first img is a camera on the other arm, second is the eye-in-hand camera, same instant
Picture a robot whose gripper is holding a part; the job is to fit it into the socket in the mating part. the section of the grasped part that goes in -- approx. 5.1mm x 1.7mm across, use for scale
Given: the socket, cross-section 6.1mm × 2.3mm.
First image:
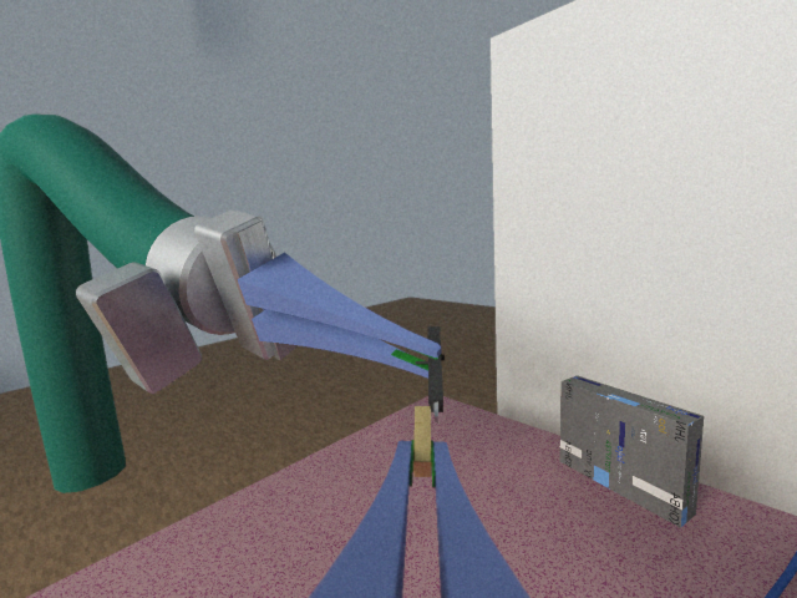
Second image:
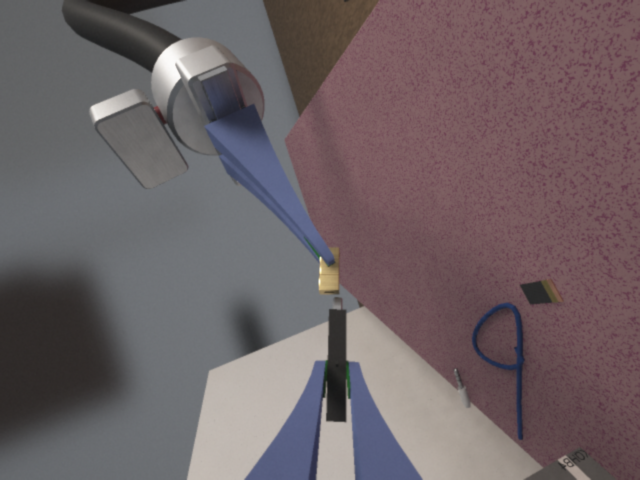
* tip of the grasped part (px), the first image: (436, 419)
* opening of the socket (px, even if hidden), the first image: (422, 414)
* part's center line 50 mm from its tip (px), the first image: (434, 338)
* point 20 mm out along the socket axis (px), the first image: (422, 377)
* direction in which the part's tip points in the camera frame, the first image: [-0.05, 0.58, -0.82]
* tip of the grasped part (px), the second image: (337, 297)
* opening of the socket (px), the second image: (329, 292)
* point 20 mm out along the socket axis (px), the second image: (328, 332)
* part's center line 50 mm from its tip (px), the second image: (336, 408)
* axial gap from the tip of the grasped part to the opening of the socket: 0.7 mm
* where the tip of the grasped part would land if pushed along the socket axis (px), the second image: (337, 296)
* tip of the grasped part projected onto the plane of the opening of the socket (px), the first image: (436, 421)
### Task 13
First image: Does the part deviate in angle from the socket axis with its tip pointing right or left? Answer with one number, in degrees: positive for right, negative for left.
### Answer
0
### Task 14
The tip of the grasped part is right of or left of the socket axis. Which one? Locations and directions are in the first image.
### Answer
right
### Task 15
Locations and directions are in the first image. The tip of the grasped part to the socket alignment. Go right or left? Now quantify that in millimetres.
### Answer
left, 5.6 mm
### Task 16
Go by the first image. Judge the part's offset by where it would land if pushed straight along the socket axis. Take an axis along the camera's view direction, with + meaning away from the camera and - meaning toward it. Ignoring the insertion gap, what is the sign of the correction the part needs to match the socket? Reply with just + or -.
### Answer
-
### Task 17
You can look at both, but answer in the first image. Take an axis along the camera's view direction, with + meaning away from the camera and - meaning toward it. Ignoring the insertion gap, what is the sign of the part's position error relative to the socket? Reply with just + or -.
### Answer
+
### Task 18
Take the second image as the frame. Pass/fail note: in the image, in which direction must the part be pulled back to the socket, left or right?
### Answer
Left
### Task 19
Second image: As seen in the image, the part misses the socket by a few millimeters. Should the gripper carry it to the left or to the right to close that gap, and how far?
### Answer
To the left, 4.3 mm
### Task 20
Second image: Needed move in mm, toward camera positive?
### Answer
5.4 mm
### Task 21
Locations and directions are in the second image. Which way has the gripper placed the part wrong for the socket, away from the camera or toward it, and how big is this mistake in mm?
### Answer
Away from the camera, 5.4 mm.
